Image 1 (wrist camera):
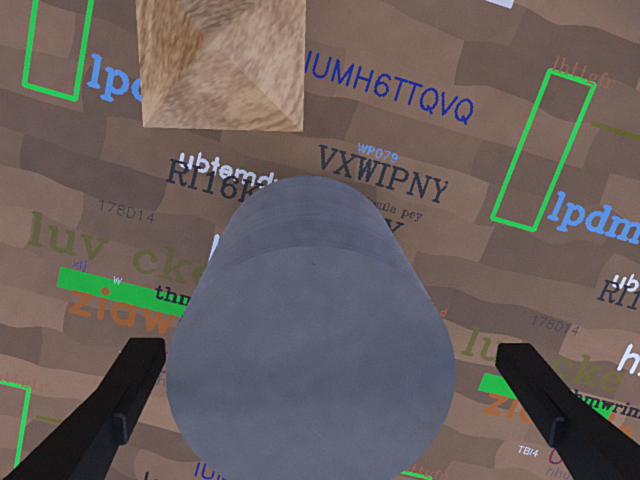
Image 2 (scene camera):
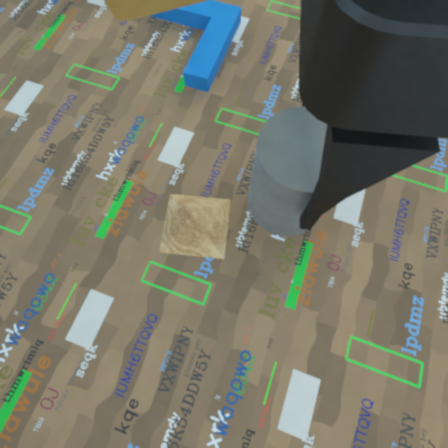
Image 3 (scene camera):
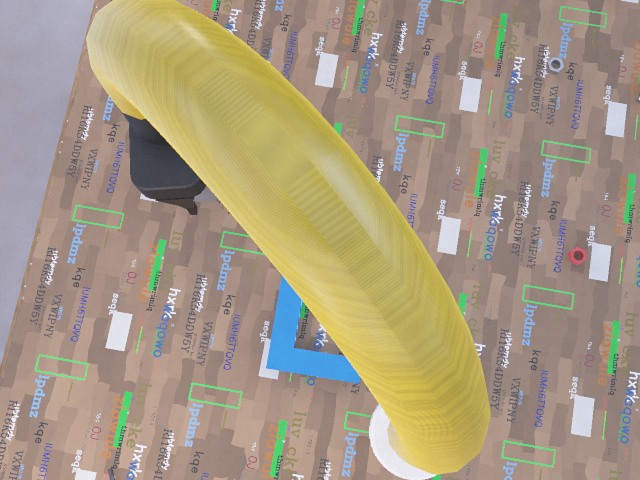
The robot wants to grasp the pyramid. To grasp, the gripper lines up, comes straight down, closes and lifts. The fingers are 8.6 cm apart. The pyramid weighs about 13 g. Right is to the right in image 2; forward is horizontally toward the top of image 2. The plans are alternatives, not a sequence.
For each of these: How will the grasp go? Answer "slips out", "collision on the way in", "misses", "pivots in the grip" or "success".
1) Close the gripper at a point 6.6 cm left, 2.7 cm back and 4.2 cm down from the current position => misses
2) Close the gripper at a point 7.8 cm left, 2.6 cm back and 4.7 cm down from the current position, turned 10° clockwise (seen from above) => slips out
